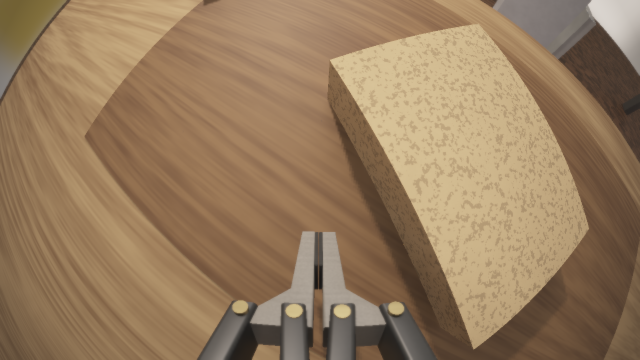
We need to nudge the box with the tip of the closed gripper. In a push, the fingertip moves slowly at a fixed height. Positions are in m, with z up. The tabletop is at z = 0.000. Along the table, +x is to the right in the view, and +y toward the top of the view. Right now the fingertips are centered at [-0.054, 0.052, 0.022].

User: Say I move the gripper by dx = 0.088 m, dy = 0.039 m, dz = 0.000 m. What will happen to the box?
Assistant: It slides along with almost no turn.

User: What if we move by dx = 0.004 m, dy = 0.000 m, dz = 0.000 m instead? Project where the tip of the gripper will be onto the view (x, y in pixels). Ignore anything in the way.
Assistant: [329, 244]
